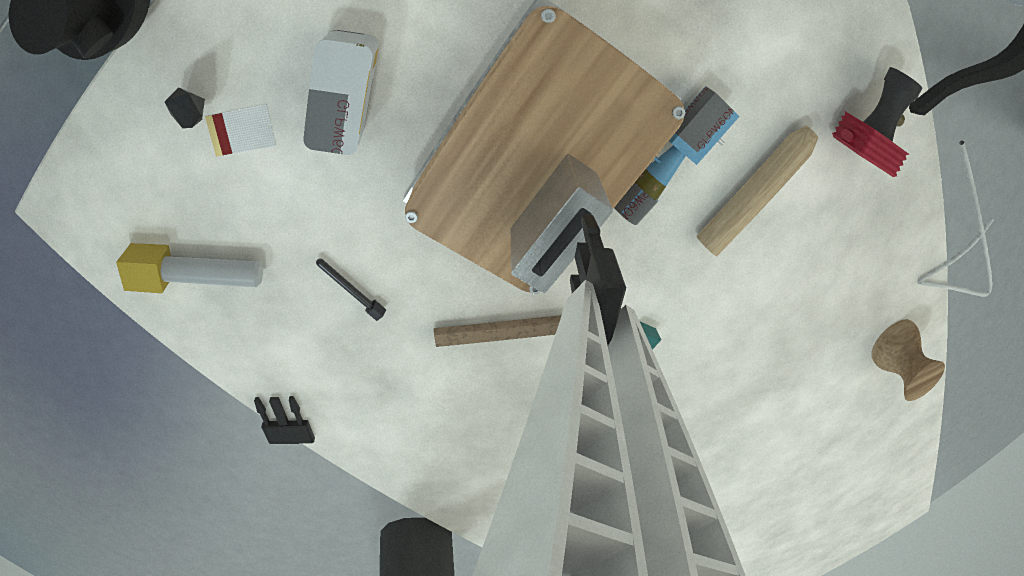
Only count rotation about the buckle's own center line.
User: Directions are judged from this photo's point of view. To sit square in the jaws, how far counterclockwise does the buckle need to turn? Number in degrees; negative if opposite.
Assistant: -29
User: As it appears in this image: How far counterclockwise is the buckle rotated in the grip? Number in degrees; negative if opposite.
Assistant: +29
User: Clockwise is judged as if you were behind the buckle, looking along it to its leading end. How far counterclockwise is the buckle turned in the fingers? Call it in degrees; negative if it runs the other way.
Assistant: +29
